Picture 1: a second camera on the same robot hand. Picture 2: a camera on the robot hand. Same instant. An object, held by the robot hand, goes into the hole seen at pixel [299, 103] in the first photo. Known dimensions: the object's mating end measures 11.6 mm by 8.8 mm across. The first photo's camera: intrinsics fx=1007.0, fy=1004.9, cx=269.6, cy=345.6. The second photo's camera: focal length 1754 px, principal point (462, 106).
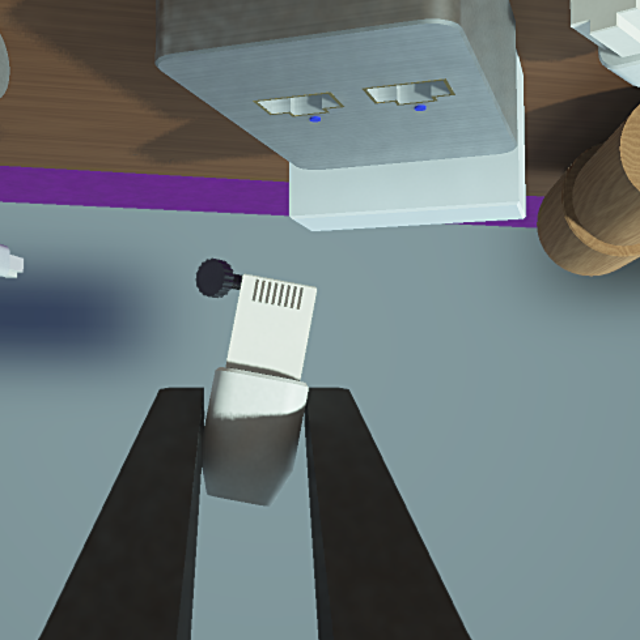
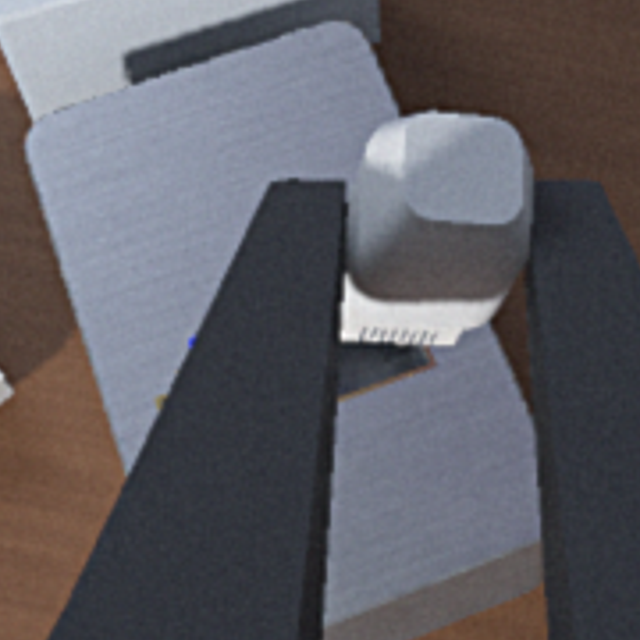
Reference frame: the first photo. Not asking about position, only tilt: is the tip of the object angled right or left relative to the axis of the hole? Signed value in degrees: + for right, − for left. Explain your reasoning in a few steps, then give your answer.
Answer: Tip at (279, 283)
30 mm back along its center line: (244, 471)
If it were straight, that would be at (279, 474)
The difference has a component of 35.2 px left
At about 6.43 px/mm, that's 35.2 / 6.43 = 5.5 mm
Its tail end leans asin(5.5 / 30) = 11° that way, so its tip points right
Answer: 11

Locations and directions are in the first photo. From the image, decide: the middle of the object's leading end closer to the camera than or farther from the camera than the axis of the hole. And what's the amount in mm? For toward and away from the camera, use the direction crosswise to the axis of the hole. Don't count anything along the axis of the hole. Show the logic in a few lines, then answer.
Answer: The first photo: tip at (279, 283), hole at (299, 103)
The second photo: tip at (394, 311), hole at (371, 354)
Let g be the gap along the axis, d the offset away from the first photo's camera, and s the offset to the right in the first photo
s ≈ -3.2 mm
In the first photo it looks 27.6 mm out along the axis: 0.95 g + 0.3 d = 27.6
In the second photo it looks 4.0 mm out along the axis: 0.35 g + 0.94 d + 0.06 s = 4.0
Solving: g = 31.3 mm, d = -7.2 mm
Answer: closer, 7.2 mm

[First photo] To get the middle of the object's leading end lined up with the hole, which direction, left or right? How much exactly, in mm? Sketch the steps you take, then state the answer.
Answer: Tip at (279, 283), hole at (299, 103)
Gap along the axis ≈ 31.1 mm
Pushed straight in, it lands at (279, 90)
Its miss has a component of 19.4 px left
Scale that way ≈ 6.12 px/mm
Offset = 19.4 / 6.12 = 3.2 mm
Answer: right, 3.2 mm

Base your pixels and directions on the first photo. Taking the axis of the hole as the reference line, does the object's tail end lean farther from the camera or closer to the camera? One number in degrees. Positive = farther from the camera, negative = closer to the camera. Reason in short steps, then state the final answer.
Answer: If it were straight, the object would be seen about 83° from end-on
It's seen about 81° from end-on
Its tail end leans 83 - 81 = 2° closer to the camera, so its tip points farther from the camera
Answer: -2

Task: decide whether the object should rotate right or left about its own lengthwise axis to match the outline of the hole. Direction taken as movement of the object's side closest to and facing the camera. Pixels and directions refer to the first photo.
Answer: left

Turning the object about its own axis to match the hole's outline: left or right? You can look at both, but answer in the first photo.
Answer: left
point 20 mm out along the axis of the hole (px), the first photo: (299, 222)
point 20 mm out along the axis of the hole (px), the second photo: (365, 289)
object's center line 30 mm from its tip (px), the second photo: (453, 189)
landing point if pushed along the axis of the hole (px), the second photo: (399, 410)

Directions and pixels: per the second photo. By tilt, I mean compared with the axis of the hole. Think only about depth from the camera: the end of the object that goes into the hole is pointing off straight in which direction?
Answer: Away from the camera

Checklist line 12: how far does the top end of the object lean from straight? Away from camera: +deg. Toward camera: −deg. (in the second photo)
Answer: -2°

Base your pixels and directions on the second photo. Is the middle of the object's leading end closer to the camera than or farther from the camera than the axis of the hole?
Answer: closer

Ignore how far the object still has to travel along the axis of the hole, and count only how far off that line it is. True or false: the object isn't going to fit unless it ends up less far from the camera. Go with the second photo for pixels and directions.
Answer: False
